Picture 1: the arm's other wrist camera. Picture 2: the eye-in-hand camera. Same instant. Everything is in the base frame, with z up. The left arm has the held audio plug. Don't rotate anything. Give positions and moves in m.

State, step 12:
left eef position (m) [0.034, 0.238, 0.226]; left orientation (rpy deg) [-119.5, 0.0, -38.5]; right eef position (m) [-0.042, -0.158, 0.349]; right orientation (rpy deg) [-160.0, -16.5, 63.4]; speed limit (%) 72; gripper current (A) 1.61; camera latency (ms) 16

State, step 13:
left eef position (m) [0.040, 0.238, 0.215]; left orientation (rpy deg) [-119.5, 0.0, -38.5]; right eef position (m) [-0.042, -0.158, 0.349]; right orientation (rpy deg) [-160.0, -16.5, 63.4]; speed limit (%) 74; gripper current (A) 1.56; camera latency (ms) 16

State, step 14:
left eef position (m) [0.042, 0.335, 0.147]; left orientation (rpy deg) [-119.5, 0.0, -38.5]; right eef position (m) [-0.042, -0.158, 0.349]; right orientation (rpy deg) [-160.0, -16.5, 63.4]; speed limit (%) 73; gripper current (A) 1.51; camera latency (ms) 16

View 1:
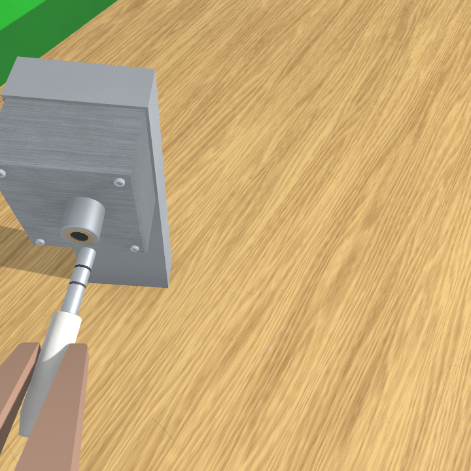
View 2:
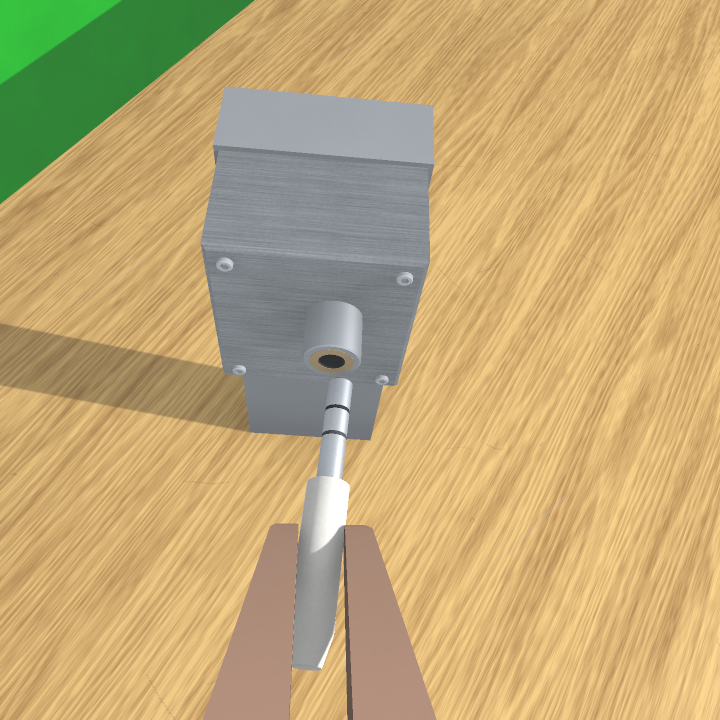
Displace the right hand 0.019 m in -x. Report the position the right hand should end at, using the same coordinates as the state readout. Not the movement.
[-0.061, -0.158, 0.349]
